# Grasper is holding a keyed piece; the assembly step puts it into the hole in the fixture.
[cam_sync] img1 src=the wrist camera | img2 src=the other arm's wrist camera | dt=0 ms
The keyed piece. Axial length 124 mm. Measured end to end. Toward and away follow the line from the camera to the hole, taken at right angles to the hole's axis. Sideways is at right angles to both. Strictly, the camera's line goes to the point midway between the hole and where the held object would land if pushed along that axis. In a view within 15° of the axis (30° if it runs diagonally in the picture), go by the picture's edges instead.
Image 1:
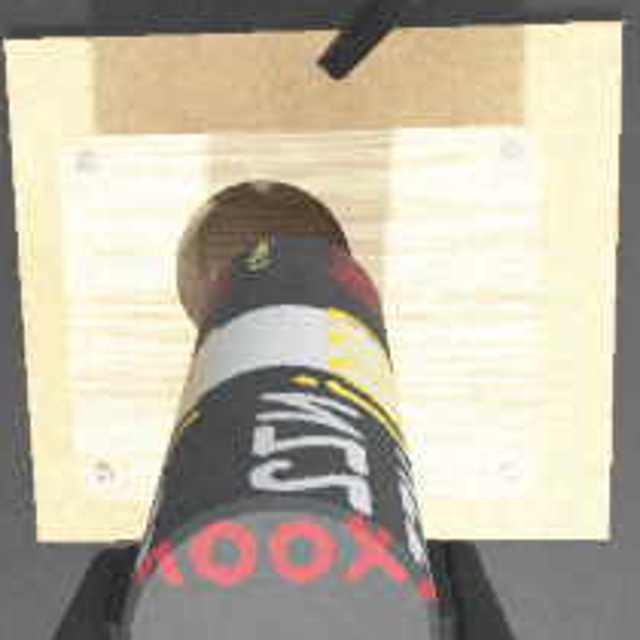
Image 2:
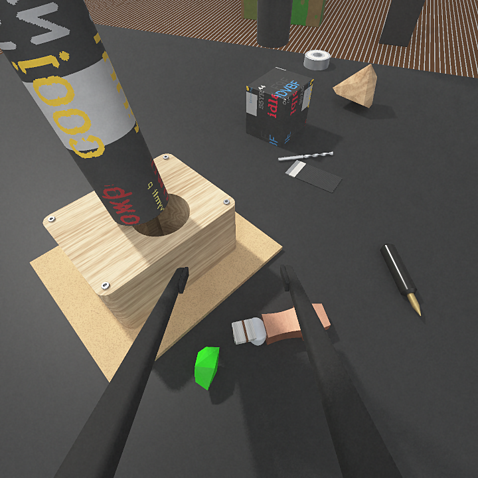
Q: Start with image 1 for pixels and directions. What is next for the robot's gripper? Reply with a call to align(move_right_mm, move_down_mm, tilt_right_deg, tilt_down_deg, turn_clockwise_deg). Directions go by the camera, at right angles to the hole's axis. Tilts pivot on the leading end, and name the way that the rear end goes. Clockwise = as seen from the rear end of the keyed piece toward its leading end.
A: align(-6.4, -9.6, -4, -9, 0)
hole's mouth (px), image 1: [263, 271]
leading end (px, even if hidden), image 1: [293, 322]
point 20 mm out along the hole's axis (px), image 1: [252, 281]
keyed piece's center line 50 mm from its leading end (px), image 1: [290, 410]
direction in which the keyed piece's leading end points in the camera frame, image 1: [0.00, -0.36, 0.93]
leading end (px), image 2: [141, 206]
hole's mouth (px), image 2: [160, 213]
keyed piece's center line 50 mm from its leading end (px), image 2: [99, 129]
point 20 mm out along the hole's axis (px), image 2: [152, 189]
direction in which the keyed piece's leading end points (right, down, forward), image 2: [0.17, 0.66, 0.73]
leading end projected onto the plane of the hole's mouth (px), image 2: [142, 210]
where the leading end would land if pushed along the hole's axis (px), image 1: [295, 319]
